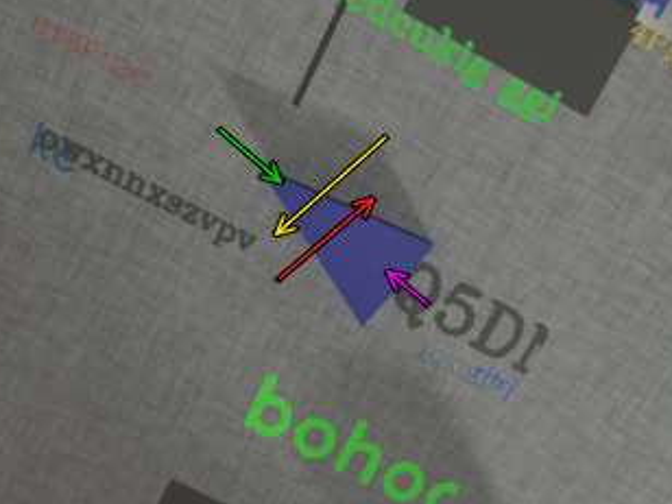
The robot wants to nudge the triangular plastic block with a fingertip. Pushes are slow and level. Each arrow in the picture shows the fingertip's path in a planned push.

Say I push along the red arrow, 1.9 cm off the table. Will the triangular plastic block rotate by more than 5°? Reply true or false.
true
